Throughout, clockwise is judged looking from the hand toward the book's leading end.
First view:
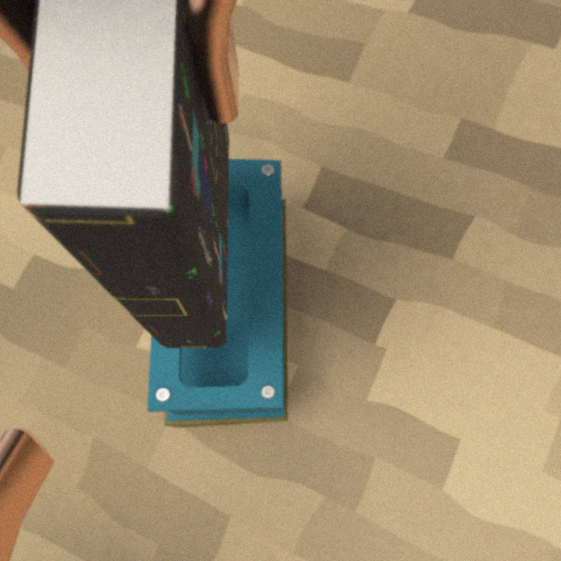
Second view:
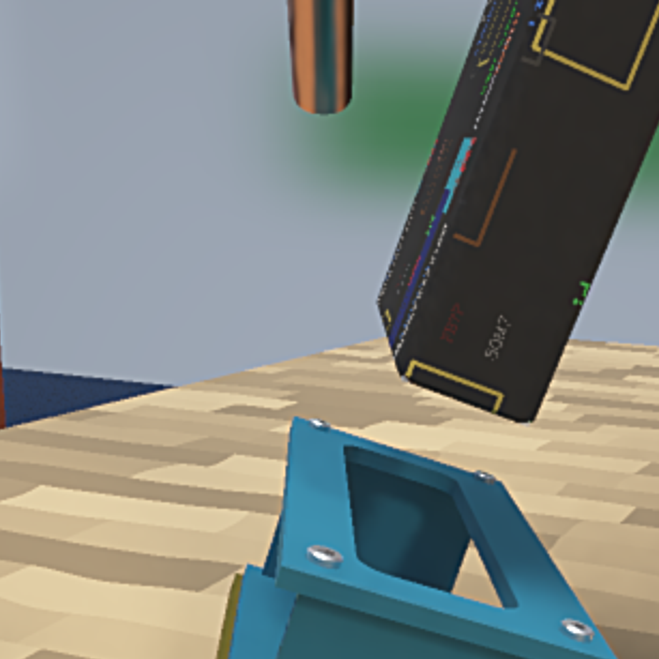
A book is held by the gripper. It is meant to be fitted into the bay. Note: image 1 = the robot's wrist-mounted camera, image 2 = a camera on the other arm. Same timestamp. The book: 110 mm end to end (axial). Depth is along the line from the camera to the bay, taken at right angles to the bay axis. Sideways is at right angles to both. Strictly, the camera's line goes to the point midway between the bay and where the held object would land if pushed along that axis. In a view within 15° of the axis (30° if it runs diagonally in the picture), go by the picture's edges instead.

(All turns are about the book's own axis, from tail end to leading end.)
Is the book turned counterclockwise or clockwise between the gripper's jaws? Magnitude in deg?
0°
